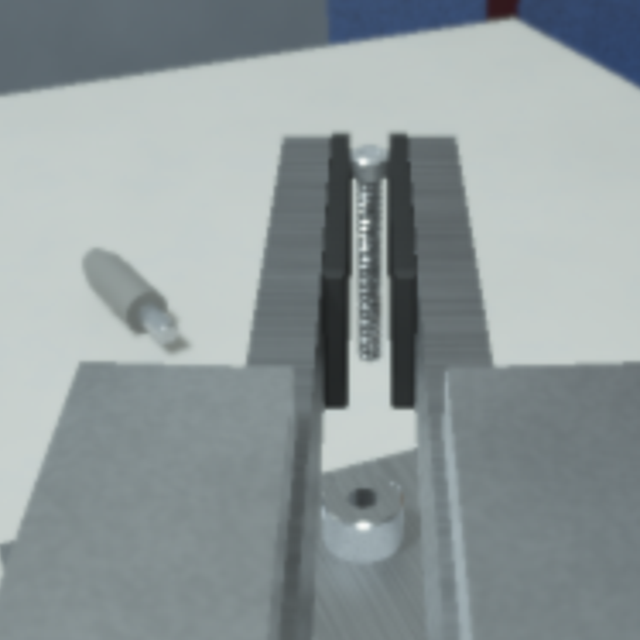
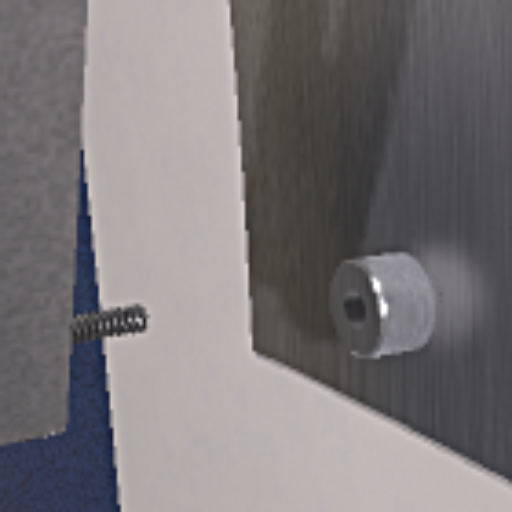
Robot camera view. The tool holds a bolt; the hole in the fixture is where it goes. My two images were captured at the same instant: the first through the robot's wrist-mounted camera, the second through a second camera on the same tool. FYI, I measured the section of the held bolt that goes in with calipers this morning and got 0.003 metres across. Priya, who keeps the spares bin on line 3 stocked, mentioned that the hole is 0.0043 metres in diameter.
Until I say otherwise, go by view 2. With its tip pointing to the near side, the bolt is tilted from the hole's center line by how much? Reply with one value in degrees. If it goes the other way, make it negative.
0.1
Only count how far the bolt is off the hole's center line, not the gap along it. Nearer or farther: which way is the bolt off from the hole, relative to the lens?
Nearer
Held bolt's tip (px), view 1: (369, 356)
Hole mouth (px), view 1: (363, 498)
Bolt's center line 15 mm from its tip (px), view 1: (369, 249)
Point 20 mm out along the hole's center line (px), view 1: (362, 380)
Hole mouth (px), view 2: (354, 309)
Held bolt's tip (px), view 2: (142, 317)
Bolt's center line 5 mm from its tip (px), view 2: (96, 325)
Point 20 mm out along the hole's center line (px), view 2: (193, 335)
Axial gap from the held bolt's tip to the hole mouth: 26 mm
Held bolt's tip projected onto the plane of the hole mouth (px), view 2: (355, 283)
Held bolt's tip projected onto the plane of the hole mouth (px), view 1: (370, 511)
